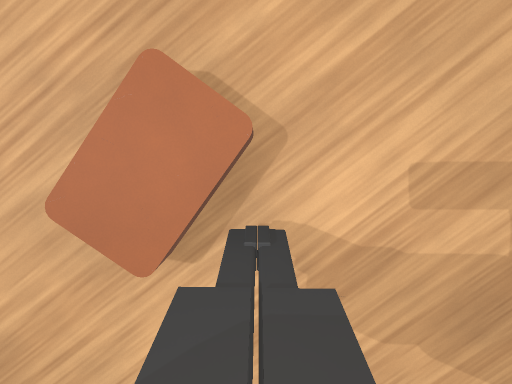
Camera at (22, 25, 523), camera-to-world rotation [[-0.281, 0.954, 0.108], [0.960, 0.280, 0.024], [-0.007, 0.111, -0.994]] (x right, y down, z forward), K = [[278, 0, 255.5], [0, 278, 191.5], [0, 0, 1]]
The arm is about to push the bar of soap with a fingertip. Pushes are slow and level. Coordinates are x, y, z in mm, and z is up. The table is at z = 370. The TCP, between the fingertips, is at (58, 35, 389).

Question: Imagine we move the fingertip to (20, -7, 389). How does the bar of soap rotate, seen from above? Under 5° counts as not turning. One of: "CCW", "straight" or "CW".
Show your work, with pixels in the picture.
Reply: The push goes from (257, 238) to (195, 138).
In the picture, it goes mostly up.
The center of mass is at (157, 167).
The push's line passes right of the center of mass.
Pushing up, right of the center of mass, turns it counterclockwise.
Answer: CCW
